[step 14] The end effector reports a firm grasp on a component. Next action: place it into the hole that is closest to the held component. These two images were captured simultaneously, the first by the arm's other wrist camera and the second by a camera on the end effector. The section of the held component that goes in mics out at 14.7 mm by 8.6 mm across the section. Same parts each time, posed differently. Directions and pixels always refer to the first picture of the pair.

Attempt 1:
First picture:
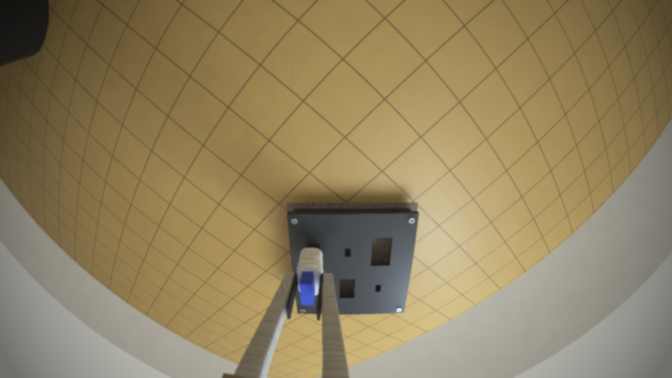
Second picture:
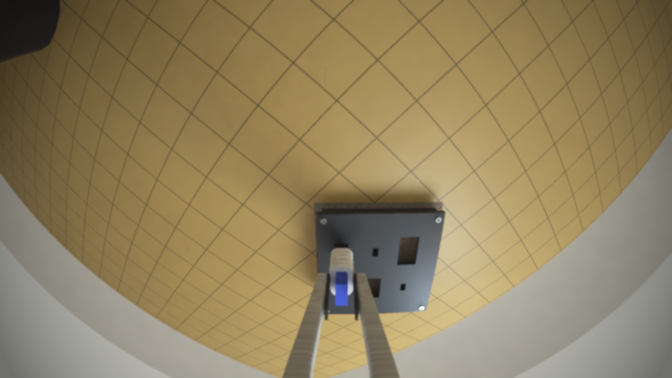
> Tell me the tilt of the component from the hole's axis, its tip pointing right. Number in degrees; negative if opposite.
0
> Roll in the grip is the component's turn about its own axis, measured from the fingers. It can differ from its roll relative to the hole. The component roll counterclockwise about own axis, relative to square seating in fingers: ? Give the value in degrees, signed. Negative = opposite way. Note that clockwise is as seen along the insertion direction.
0

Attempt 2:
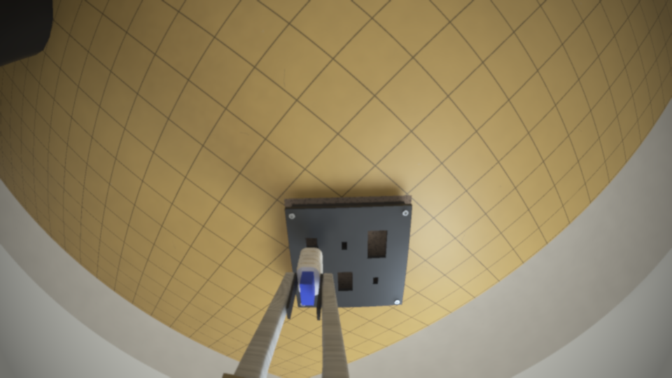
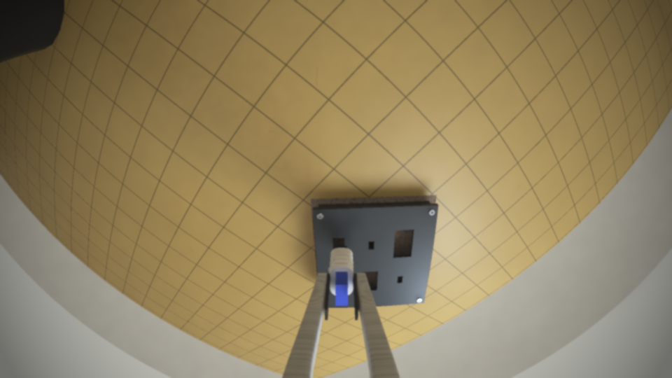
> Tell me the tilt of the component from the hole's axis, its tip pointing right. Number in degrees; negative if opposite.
0
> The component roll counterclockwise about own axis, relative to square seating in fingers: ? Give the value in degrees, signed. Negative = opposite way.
0

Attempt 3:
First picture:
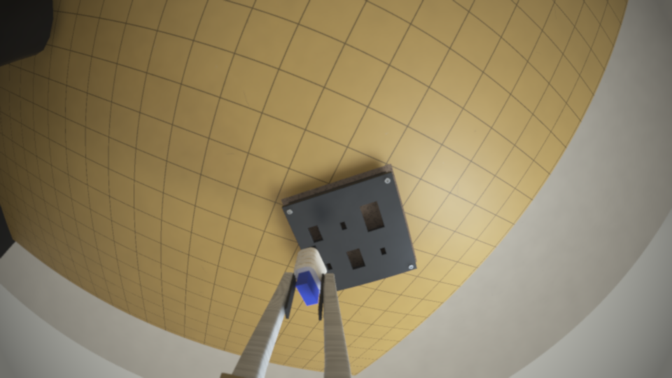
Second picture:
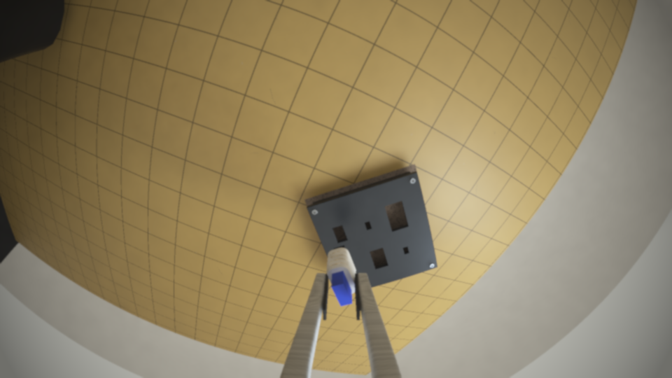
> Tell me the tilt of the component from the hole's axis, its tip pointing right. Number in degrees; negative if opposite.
0
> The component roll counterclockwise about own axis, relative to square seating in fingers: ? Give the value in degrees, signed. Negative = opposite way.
19

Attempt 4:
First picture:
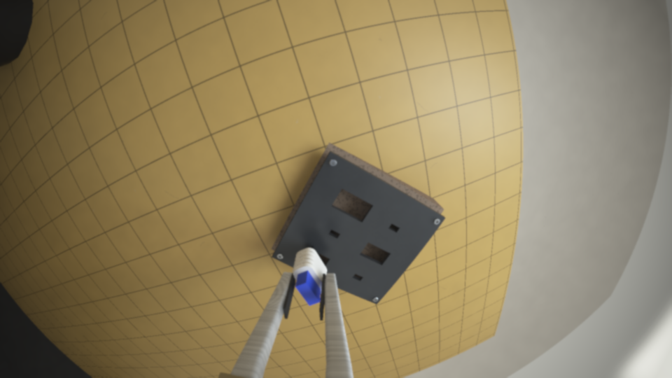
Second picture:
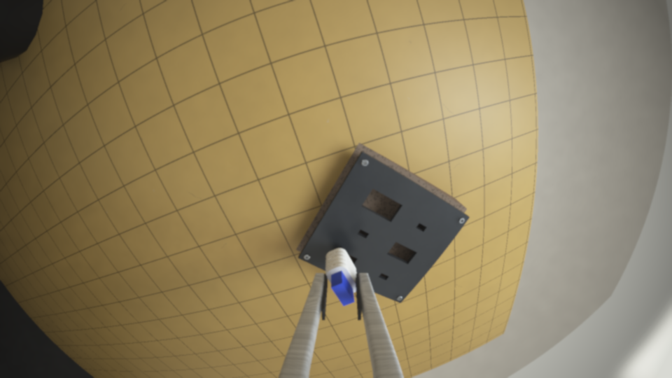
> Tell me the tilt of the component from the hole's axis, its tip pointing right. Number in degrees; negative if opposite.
-2
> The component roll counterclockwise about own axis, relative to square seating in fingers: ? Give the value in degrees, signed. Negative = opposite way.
26
